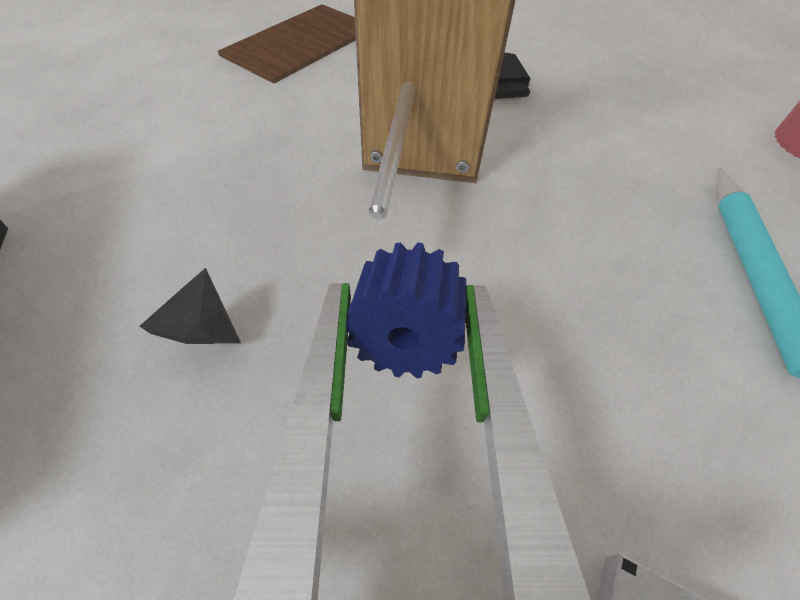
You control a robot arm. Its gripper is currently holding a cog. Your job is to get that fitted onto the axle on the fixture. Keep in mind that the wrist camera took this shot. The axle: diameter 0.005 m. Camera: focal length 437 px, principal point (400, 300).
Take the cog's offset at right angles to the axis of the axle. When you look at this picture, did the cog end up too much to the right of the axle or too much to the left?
right
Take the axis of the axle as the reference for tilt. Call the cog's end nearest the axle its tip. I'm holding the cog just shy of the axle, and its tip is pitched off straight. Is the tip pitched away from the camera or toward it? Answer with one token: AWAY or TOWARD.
AWAY
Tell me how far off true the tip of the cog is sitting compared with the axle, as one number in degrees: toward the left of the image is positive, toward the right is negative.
-2°
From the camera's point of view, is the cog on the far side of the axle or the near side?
The near side
